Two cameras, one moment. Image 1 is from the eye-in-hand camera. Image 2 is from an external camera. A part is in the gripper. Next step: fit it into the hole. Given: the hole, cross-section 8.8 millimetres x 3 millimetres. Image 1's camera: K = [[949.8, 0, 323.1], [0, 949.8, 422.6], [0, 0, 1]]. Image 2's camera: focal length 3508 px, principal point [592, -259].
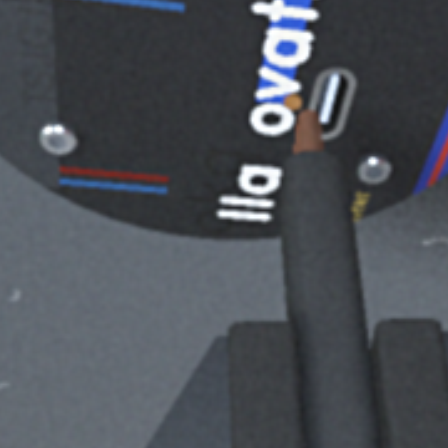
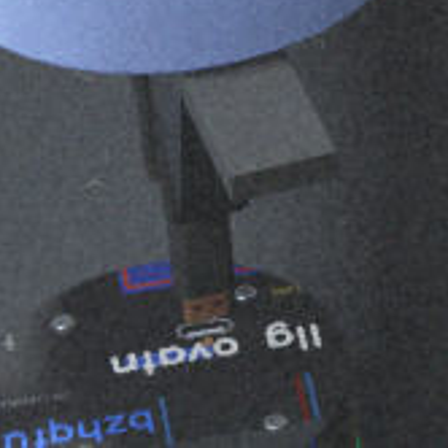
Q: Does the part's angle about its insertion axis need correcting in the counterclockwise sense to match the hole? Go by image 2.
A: No.

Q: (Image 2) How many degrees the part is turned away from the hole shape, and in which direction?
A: 8° counterclockwise

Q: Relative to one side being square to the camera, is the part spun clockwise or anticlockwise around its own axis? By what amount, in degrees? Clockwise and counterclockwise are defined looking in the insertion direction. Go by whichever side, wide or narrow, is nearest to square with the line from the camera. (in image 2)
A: 12° anticlockwise

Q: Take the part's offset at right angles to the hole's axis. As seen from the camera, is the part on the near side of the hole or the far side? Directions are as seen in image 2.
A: near

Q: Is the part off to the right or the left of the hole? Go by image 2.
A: It's off to the right.

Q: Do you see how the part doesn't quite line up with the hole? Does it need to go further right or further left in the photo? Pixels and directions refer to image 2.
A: It needs to go further left.
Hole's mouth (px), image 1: [329, 104]
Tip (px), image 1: [307, 137]
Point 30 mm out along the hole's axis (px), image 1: [354, 325]
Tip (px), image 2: [207, 316]
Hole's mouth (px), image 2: [205, 328]
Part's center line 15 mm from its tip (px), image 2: [200, 249]
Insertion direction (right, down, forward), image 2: [0.02, 0.87, 0.50]
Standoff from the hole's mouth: 5.0 mm
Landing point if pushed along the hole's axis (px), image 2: [209, 337]
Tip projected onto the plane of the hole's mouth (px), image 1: [304, 104]
